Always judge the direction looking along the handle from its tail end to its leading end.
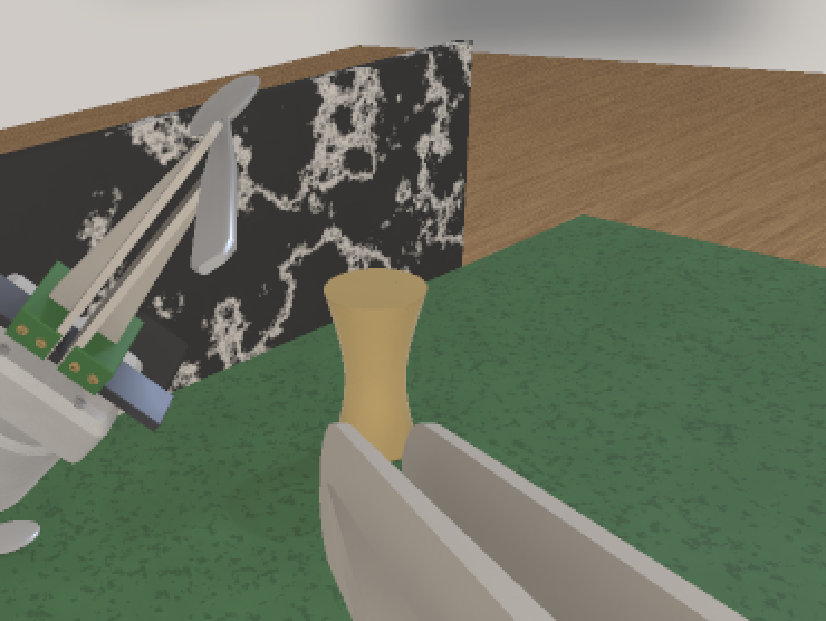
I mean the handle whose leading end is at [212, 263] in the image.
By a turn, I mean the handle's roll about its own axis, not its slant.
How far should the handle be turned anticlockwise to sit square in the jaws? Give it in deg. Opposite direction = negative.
-18

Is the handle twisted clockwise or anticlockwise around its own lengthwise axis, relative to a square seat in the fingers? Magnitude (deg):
Anticlockwise, 18 deg
